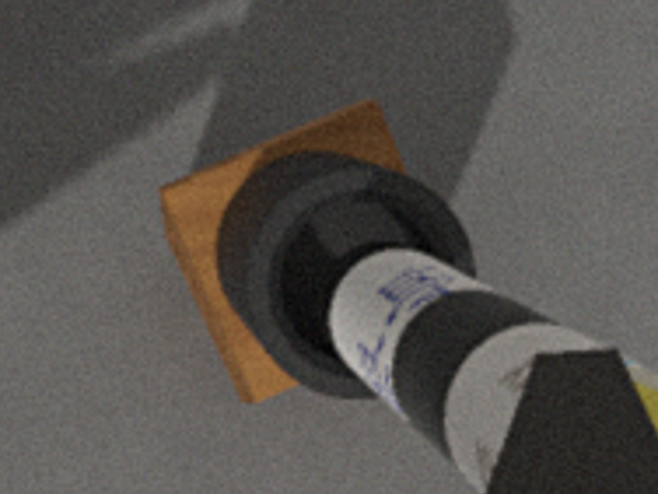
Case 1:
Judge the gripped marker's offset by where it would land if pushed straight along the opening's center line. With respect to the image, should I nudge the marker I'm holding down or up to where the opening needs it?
up
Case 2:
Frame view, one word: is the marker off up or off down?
down
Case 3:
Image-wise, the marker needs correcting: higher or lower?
Higher
